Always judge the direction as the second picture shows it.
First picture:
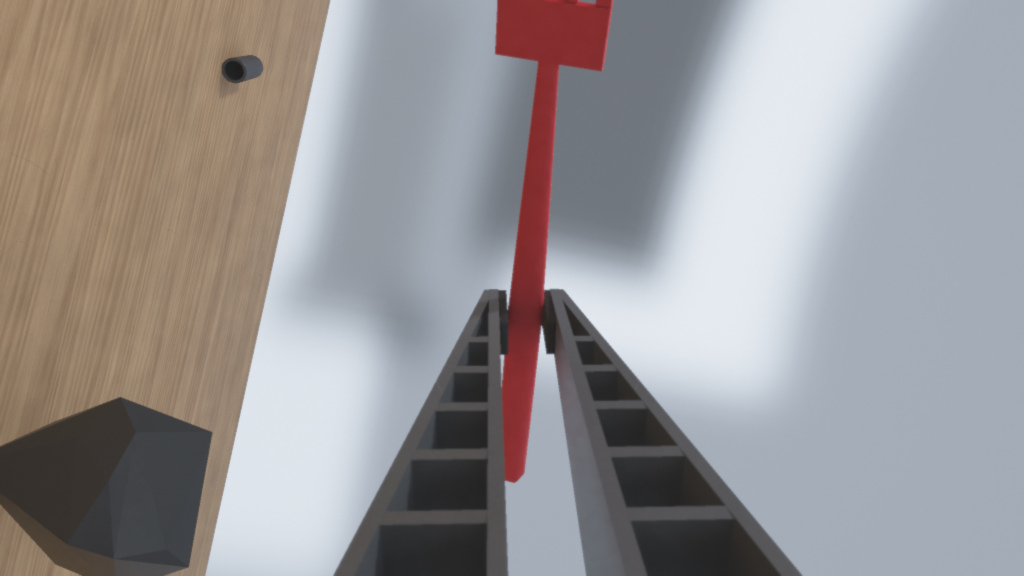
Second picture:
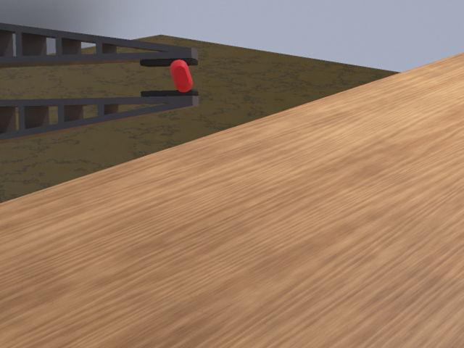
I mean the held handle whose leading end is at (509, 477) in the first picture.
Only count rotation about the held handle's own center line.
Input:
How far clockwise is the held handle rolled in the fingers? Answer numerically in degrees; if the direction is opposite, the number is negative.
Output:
-17
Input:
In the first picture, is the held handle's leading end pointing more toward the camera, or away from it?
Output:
Away
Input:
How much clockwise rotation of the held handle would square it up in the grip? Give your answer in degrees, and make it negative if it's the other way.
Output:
17
